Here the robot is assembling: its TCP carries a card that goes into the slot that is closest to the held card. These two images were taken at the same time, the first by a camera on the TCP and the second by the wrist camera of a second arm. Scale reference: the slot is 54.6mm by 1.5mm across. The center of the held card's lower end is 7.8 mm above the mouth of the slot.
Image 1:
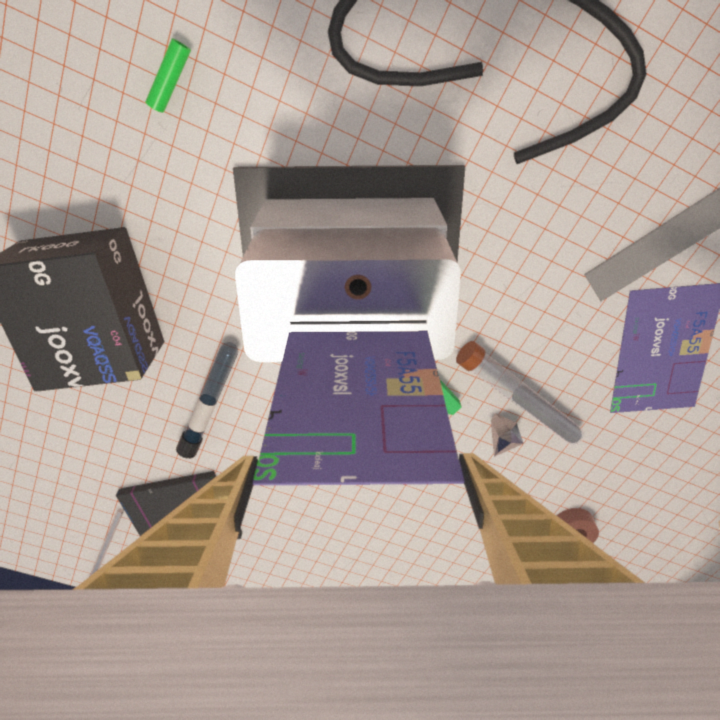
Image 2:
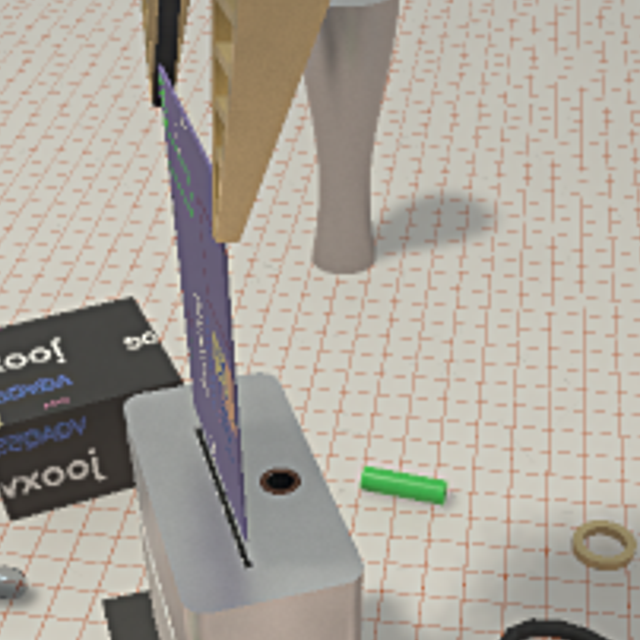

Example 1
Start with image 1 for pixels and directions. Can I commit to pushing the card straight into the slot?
Yes. It's lined up and straight, so push it straight in.

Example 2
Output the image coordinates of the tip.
x=358, y=331

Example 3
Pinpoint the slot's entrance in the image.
x=358, y=322

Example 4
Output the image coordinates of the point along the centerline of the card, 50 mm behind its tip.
x=358, y=404

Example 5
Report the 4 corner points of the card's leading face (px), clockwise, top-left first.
x=292, y=331, x=424, y=329, x=424, y=332, x=292, y=333

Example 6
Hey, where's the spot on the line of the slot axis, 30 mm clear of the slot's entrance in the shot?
x=358, y=359

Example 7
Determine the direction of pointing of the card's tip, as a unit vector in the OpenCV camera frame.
[0.00, -0.50, 0.87]

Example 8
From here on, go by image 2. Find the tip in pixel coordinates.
x=219, y=468

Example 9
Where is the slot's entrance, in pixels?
x=221, y=493

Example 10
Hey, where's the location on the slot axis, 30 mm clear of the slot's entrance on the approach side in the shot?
x=212, y=395

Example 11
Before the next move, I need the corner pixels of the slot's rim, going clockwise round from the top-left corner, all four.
x=195, y=430, x=201, y=429, x=250, y=563, x=244, y=564

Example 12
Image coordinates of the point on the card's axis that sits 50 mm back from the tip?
x=202, y=287

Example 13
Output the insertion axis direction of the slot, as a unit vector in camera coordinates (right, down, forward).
[0.02, 0.68, 0.74]

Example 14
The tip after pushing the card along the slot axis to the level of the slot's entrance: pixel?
x=221, y=492

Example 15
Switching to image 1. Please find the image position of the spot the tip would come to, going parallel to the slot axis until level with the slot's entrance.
x=358, y=322
